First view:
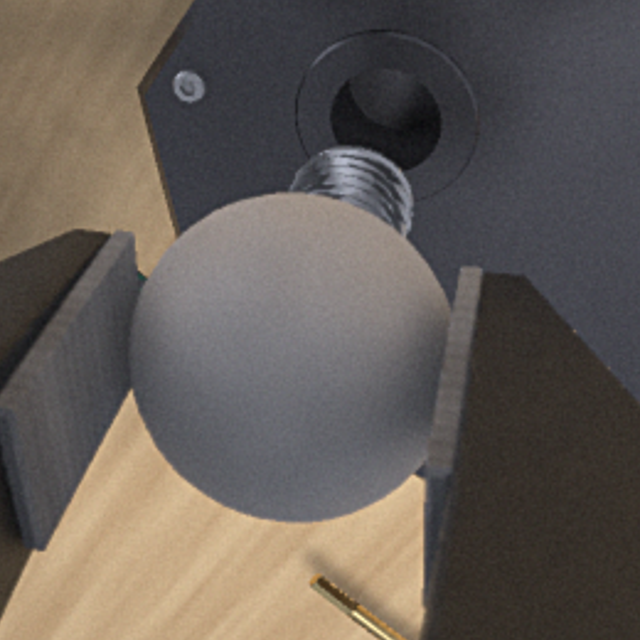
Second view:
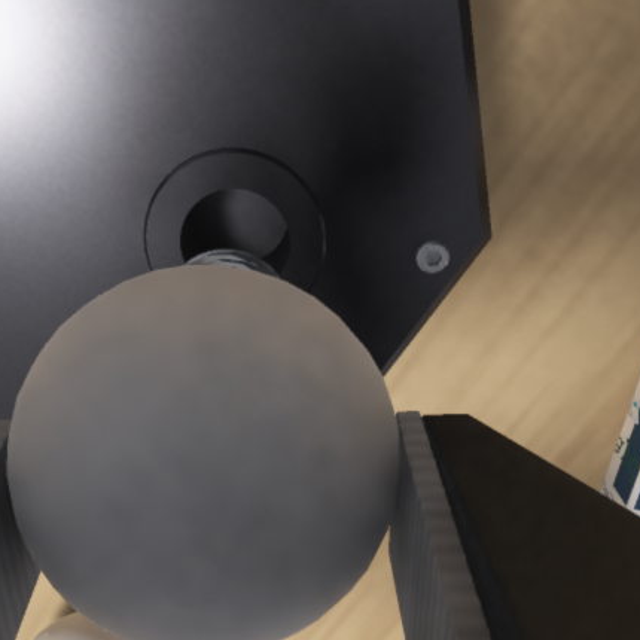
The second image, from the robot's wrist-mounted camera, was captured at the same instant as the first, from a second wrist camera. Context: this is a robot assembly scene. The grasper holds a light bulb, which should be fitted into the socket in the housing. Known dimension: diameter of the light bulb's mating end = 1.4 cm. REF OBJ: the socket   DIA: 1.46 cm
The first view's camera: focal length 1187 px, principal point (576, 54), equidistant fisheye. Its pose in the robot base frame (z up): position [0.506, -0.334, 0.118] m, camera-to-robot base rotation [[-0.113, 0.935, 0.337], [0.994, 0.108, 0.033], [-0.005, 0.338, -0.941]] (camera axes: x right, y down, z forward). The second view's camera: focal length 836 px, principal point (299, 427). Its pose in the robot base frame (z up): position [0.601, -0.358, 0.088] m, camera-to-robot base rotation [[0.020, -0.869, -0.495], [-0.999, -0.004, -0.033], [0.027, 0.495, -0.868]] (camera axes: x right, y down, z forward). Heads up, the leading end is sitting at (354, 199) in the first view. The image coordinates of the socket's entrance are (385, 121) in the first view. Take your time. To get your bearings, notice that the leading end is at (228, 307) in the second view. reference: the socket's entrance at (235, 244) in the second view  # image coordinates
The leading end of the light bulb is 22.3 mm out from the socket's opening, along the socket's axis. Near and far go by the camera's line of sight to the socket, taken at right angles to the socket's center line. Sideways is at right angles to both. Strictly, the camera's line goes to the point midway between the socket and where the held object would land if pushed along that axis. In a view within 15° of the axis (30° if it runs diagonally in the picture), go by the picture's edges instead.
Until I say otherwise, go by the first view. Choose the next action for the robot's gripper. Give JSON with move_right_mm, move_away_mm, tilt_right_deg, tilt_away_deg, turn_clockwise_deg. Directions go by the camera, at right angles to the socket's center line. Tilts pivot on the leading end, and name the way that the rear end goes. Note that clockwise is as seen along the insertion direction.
{"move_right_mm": 0.2, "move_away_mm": 0.1, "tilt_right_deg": 0, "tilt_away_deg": 0, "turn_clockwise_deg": 0}
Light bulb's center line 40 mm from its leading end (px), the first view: (271, 416)
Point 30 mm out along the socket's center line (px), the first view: (342, 233)
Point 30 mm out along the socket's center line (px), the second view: (223, 334)
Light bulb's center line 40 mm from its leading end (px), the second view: (200, 526)
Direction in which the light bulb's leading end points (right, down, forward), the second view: [-0.03, -0.49, 0.87]
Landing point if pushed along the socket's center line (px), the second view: (236, 245)
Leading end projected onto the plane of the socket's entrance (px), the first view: (384, 120)
